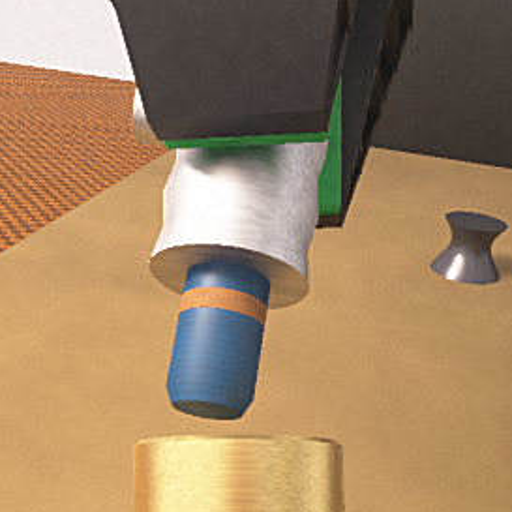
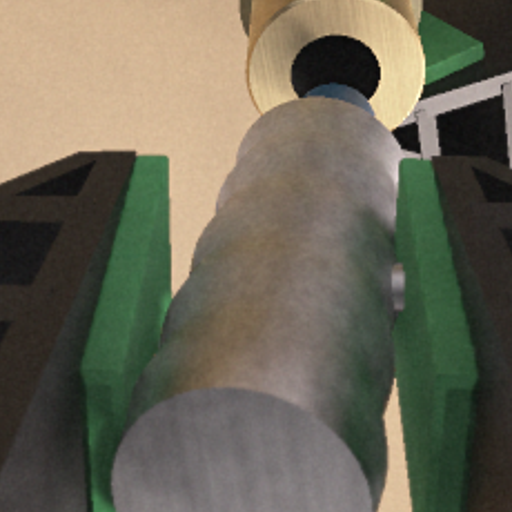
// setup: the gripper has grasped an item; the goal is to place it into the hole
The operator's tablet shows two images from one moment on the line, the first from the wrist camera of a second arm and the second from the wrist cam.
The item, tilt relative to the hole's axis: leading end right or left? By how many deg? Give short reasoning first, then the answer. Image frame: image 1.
Leading end at [206, 410]
20 mm back along its center line: [239, 214]
If it were straight, that would be at [208, 201]
The difference has a component of 31.1 px right
At about 10.32 px/mm, that's 31.1 / 10.32 = 3.0 mm
Its tail end leans asin(3.0 / 20) = 9° that way, so its leading end points left
So: left, 9 degrees
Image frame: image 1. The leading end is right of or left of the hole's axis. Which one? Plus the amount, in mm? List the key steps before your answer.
Leading end at [206, 410], hole at [238, 443]
Gap along the axis ≈ 2.9 mm
Pushed straight in, it lands at [206, 443]
Its miss has a component of 32.0 px left
Scale that way ≈ 11.22 px/mm
Offset = 32.0 / 11.22 = 2.9 mm
So: left, 2.9 mm
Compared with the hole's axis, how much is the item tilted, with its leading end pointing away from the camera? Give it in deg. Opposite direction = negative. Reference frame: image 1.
-7
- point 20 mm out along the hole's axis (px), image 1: [238, 229]
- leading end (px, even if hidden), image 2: [337, 115]
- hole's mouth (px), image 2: [335, 74]
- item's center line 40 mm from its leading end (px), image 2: [266, 398]
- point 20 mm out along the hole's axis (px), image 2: [344, 198]
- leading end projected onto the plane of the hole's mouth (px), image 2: [335, 99]
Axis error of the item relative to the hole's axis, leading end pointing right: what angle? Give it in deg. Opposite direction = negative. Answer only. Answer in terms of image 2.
8
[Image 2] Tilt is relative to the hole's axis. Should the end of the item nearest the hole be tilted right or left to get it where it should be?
left
